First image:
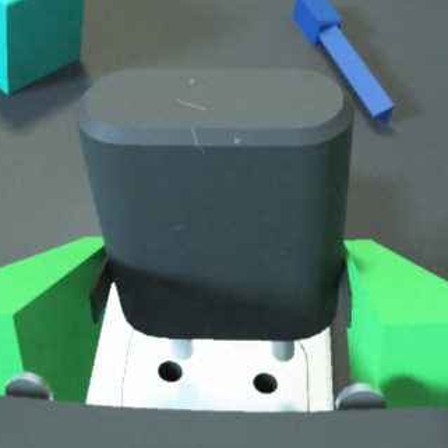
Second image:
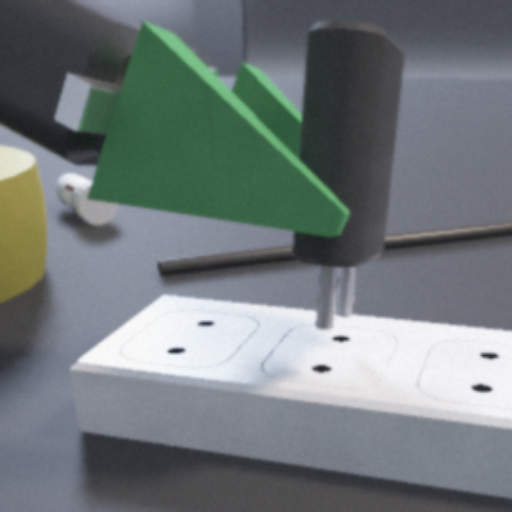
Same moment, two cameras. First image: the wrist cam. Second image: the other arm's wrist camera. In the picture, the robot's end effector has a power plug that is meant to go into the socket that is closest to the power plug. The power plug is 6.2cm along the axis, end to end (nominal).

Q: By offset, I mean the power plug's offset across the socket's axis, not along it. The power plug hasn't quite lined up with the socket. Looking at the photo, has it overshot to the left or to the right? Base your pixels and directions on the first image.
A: It has overshot to the right.
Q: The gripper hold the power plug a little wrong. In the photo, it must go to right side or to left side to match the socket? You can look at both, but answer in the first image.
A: Left side
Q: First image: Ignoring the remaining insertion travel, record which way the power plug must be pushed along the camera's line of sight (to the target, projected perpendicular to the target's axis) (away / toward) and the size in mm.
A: Toward, 1.1 mm
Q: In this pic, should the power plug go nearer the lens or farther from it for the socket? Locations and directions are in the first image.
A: Nearer
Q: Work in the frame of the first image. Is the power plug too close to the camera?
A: No.
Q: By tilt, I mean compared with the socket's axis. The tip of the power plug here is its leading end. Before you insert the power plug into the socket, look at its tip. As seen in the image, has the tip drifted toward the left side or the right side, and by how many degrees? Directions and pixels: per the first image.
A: The right side, 12 degrees
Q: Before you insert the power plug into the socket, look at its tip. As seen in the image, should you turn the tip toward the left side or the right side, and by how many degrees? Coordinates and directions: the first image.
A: The left side, 12 degrees
